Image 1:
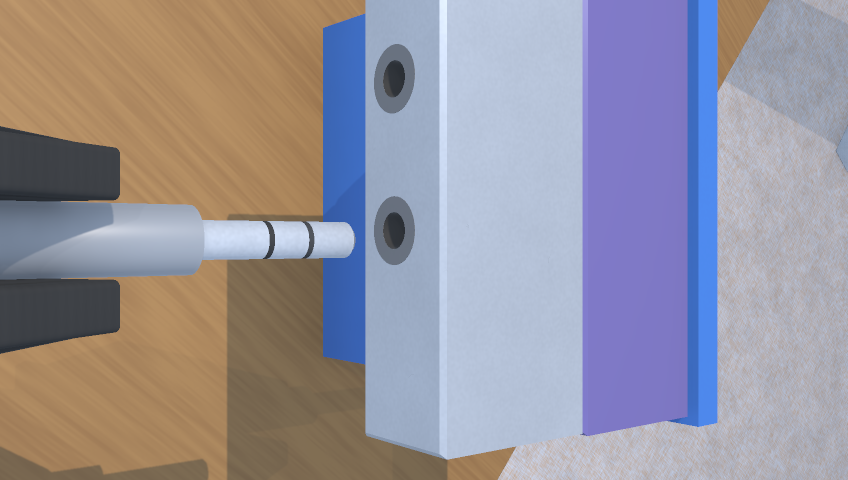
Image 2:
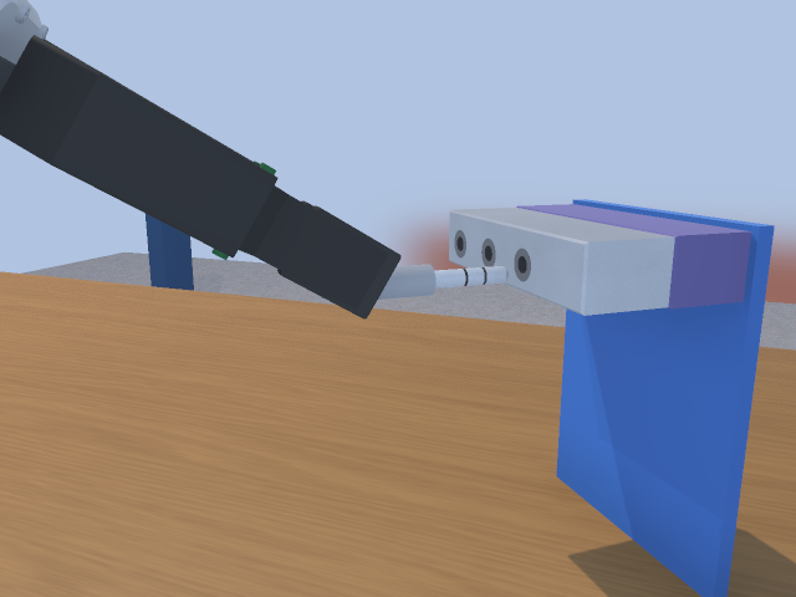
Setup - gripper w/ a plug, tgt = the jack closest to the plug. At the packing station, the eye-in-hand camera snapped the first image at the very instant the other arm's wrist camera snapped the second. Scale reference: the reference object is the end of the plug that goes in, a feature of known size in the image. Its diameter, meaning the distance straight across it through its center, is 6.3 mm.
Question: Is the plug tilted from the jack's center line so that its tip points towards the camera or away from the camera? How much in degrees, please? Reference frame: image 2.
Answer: 0°
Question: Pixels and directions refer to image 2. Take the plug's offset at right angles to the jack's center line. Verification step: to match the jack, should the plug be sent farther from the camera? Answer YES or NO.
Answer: YES
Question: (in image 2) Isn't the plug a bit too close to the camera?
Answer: Yes
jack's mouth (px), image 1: [393, 230]
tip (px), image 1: [348, 240]
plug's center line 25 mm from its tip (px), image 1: [218, 240]
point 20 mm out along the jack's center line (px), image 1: [297, 229]
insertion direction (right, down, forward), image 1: [0.79, 0.00, 0.62]
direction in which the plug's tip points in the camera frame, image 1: [0.79, 0.00, 0.62]
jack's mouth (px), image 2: [522, 264]
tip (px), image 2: [505, 274]
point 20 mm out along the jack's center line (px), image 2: [473, 268]
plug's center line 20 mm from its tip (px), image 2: [455, 277]
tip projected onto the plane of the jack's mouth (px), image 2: [524, 272]
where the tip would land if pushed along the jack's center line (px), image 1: [385, 240]
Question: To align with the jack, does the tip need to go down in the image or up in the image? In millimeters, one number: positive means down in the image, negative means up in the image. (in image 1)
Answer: -1.7
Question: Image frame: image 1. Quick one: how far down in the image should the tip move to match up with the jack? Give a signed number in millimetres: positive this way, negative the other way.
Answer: -1.7
